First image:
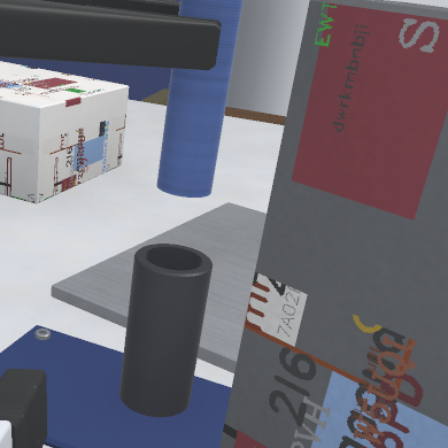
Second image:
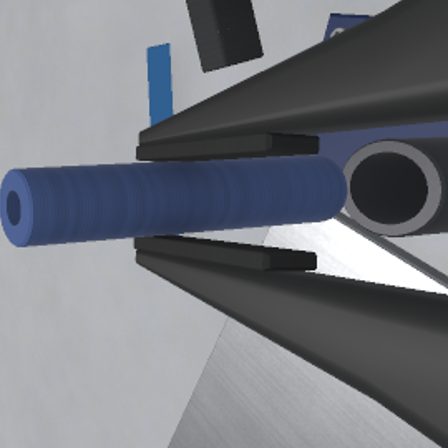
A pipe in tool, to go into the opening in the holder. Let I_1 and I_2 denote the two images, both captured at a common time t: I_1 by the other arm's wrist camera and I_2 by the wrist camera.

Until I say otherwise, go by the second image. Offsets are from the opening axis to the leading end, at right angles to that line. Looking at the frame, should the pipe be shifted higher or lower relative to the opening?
Lower
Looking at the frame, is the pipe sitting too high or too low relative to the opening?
Too high
